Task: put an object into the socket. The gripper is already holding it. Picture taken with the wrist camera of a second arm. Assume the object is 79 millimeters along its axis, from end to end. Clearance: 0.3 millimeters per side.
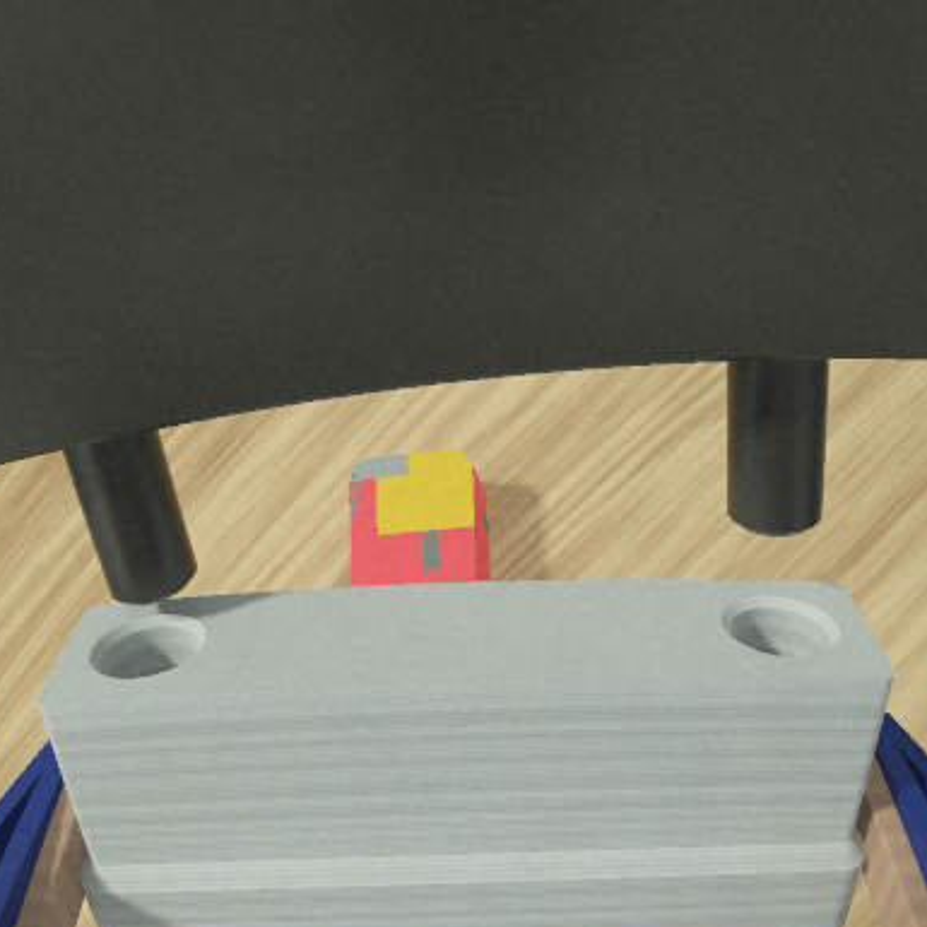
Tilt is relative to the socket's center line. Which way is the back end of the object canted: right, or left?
It's canted left.

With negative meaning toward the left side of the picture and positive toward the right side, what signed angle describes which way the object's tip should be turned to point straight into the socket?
-6°

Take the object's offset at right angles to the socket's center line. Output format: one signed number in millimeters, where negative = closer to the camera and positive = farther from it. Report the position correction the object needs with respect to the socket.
-4.5

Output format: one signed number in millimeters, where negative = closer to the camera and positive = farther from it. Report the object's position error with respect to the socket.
4.5

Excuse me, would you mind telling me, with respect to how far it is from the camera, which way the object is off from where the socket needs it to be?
Too far from the camera
